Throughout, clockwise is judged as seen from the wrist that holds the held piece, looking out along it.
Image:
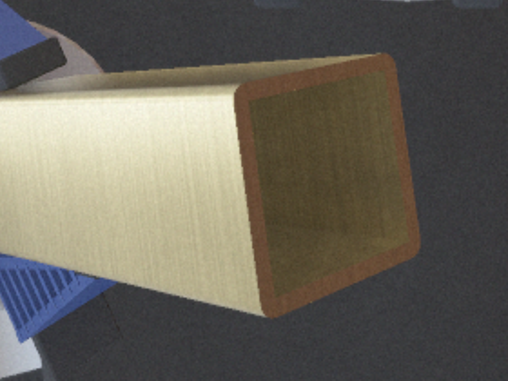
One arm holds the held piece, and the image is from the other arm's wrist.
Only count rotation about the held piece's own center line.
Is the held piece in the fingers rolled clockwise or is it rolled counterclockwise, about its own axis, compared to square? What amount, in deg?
Counterclockwise, 15°
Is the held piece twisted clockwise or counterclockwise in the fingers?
Counterclockwise
